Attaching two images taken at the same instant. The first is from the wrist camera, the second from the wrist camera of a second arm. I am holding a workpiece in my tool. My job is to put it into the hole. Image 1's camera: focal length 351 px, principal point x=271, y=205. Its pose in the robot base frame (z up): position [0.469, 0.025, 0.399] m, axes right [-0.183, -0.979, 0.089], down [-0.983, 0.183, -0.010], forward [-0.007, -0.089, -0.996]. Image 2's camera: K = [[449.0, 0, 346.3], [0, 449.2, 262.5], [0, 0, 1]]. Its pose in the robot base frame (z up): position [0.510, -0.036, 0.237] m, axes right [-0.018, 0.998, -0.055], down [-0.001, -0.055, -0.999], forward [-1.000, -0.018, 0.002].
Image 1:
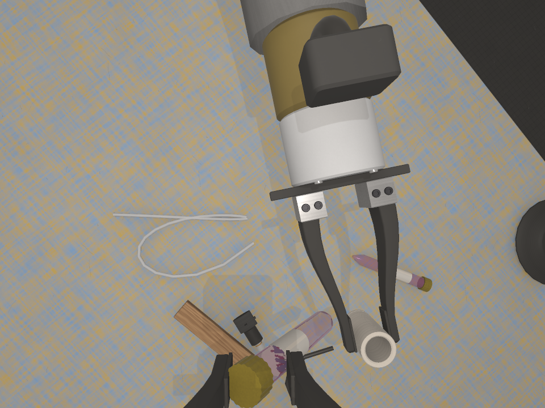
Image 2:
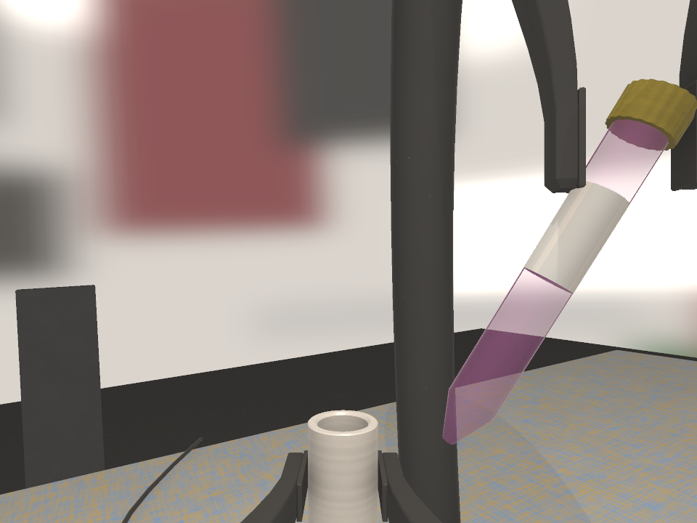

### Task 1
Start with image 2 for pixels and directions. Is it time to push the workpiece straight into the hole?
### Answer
No. Tilt the workpiece's rear end 30° left and 5° to the far side, pivoting on its tip. Shift the workpiece 29.7 mm left and 25.9 mm to the far side. Then slide it straight in.
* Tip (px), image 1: x=328, y=317
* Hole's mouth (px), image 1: x=378, y=350
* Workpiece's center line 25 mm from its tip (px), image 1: x=313, y=329
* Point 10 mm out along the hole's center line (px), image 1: x=384, y=357
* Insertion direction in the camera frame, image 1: [-0.04, 0.00, 1.00]
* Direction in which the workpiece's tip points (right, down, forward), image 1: [0.47, 0.02, 0.88]
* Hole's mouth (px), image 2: x=342, y=421
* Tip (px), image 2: x=447, y=440
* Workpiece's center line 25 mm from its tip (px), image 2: x=499, y=358
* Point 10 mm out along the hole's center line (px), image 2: x=342, y=389
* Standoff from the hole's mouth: 5.1 mm
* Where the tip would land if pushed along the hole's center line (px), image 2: x=447, y=460
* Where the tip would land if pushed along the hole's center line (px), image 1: x=327, y=314
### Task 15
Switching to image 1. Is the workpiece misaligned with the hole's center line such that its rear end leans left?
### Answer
Yes
